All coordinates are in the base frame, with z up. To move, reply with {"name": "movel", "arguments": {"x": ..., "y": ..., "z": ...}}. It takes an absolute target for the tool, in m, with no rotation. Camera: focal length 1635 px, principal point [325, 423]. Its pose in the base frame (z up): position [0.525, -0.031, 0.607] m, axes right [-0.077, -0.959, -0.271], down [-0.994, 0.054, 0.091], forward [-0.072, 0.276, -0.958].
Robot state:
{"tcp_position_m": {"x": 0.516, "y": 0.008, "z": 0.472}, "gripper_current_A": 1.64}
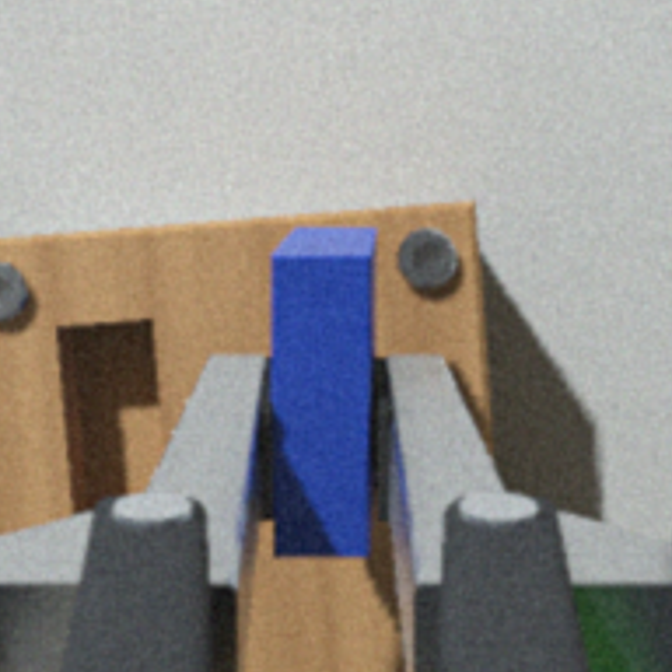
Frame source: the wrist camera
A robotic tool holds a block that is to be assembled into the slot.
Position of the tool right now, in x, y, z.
{"x": 0.516, "y": 0.008, "z": 0.472}
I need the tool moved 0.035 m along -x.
{"name": "movel", "arguments": {"x": 0.481, "y": 0.008, "z": 0.472}}
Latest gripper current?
1.64 A
